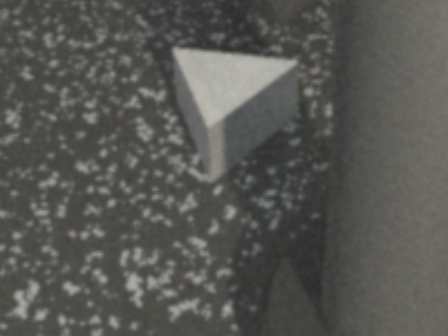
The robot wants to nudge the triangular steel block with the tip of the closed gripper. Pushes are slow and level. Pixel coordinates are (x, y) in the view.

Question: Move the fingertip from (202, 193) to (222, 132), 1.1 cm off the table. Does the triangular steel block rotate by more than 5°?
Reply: No.
